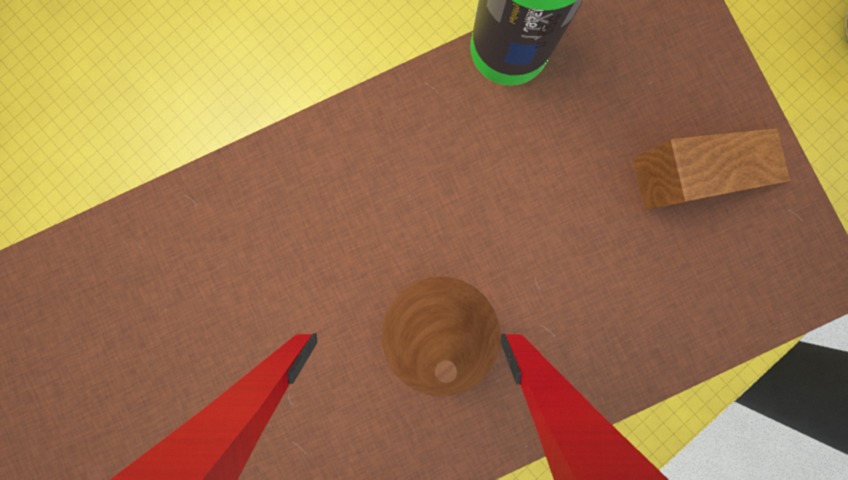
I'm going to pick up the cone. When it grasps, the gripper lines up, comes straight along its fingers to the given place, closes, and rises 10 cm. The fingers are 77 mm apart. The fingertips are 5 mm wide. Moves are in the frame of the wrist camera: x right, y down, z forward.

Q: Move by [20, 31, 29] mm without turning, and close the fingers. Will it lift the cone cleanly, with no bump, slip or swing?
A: No.
